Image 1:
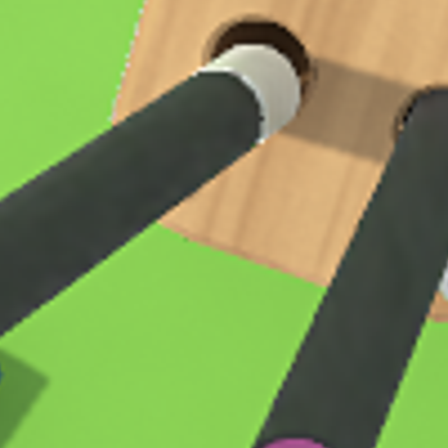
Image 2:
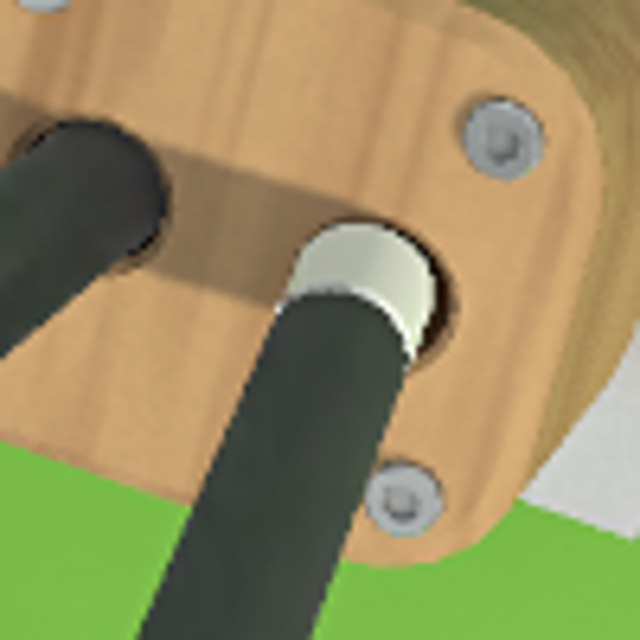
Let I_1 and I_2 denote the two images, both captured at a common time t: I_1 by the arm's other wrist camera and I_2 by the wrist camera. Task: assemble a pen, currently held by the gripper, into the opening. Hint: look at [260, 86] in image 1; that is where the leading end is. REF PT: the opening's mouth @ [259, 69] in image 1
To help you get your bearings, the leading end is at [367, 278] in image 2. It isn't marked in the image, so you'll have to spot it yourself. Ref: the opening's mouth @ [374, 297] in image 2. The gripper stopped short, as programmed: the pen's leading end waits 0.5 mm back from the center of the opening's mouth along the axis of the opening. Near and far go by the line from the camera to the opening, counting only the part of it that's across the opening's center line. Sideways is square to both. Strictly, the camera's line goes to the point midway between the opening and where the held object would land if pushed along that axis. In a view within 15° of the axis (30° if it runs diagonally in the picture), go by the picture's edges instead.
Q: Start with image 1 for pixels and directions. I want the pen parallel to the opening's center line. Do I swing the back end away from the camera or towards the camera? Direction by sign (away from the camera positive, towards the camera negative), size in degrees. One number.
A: 2

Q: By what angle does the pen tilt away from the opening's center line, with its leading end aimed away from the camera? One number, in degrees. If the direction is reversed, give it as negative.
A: 2

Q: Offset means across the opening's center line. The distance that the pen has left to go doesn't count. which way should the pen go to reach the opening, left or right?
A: left

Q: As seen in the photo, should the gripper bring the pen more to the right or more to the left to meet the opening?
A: It should bring it more to the left.

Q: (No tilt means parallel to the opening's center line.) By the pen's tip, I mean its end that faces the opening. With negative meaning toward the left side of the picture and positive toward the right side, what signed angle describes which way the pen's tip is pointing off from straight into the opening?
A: +9°

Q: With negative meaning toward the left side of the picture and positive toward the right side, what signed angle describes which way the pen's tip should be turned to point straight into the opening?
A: -9°

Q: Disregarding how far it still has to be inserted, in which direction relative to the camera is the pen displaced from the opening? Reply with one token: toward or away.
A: away

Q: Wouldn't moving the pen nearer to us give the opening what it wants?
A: Yes
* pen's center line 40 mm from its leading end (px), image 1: [63, 222]
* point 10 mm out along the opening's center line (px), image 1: [231, 114]
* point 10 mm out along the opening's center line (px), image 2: [319, 352]
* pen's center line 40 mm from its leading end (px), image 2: [231, 621]
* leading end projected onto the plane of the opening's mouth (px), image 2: [370, 275]
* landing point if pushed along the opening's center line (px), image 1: [261, 83]
